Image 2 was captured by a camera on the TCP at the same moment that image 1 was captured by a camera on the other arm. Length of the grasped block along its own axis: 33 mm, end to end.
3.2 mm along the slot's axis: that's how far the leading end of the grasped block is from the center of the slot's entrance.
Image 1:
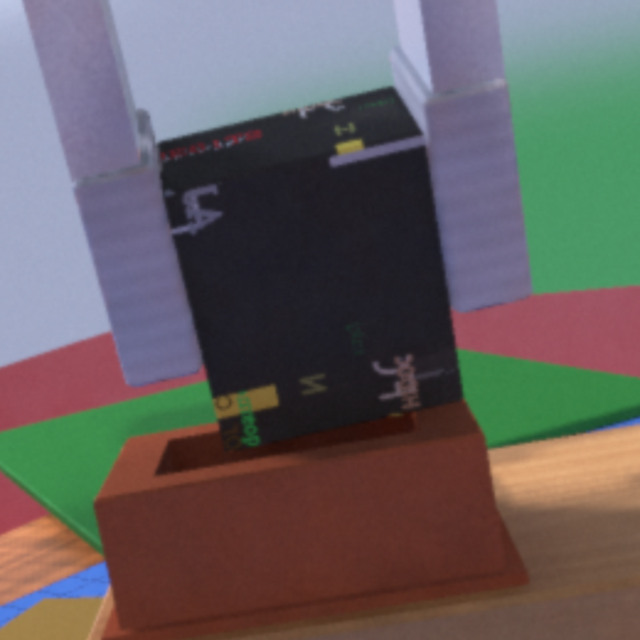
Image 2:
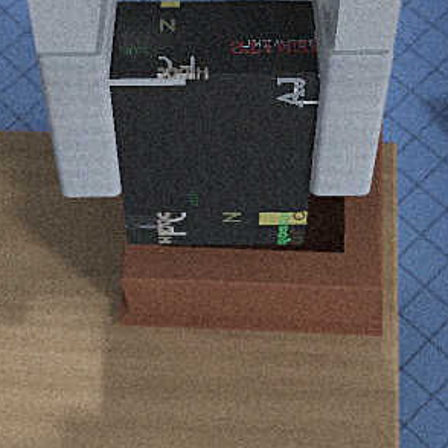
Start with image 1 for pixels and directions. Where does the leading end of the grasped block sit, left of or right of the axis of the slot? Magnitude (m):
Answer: 0.006 m right
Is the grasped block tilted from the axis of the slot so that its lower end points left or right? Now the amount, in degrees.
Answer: 1° right
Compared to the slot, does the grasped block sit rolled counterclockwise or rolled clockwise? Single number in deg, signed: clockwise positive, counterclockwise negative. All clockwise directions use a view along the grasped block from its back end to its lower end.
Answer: -4
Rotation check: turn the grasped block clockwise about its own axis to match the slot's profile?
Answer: Yes
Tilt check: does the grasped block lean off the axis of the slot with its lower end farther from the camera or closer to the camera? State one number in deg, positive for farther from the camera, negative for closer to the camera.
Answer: 18
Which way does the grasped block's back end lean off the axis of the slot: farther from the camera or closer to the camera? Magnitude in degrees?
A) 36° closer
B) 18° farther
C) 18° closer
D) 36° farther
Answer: C
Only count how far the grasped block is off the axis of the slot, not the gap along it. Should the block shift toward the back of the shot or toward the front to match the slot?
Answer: Toward the front
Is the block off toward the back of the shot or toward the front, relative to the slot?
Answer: Toward the back
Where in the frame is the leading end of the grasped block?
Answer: x=333, y=394
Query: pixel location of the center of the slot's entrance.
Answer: x=286, y=435
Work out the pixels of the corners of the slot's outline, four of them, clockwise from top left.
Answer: x=168, y=439, x=409, y=397, x=421, y=430, x=153, y=477
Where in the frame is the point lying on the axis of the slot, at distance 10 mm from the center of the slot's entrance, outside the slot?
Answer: x=271, y=354
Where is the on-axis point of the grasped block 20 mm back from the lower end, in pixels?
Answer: x=304, y=244
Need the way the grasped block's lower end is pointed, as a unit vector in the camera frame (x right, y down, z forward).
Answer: [0.23, 0.85, 0.48]
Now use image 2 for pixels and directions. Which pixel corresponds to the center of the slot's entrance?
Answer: x=254, y=195
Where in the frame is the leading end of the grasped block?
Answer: x=215, y=207
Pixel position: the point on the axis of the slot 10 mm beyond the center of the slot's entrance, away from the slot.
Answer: x=254, y=166
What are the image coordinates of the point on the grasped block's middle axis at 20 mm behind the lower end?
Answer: x=215, y=111
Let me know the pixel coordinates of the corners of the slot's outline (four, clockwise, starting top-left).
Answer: x=169, y=141, x=345, y=146, x=344, y=253, x=160, y=246
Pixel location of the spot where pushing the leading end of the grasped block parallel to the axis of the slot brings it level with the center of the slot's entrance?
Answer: x=216, y=215
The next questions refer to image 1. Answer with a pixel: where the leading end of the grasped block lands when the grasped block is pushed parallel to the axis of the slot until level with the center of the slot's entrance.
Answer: x=338, y=419
